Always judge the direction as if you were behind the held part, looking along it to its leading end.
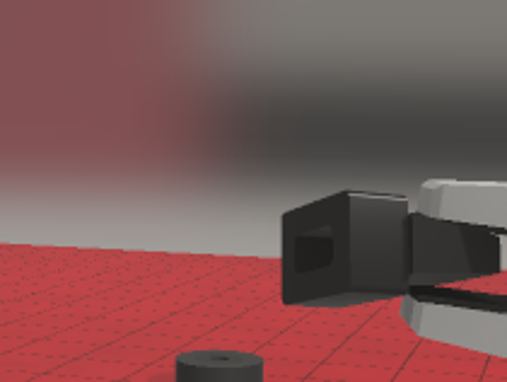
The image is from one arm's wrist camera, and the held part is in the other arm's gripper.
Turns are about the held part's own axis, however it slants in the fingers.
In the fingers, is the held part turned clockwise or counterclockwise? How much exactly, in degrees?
Clockwise, 17.2°
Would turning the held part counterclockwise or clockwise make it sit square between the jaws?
Counterclockwise
